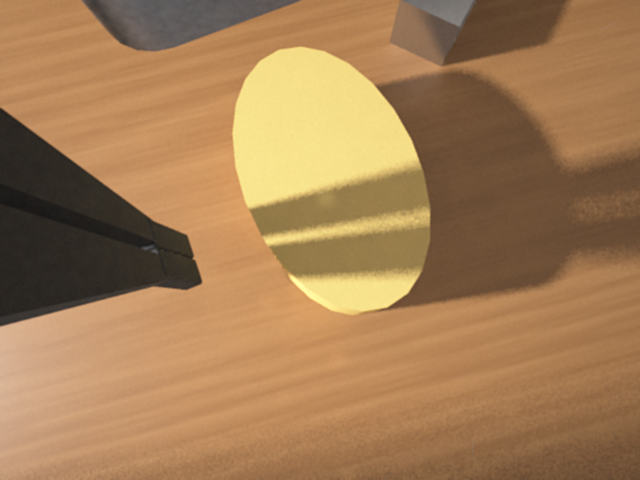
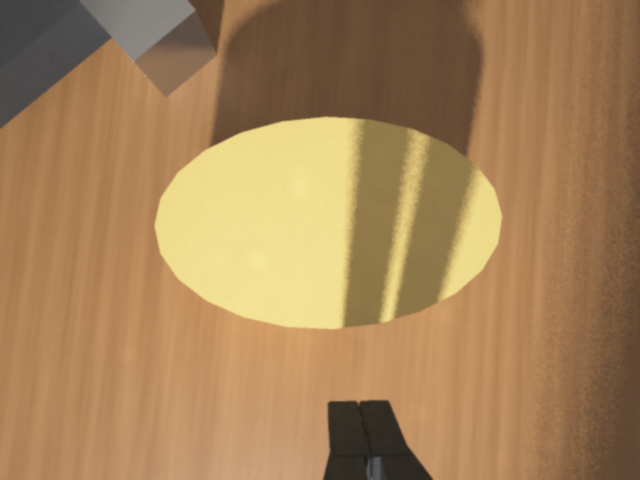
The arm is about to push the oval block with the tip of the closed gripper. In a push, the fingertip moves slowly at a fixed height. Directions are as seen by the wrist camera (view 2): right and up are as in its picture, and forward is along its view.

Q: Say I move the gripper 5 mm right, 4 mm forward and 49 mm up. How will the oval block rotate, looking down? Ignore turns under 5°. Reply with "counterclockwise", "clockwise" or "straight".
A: counterclockwise
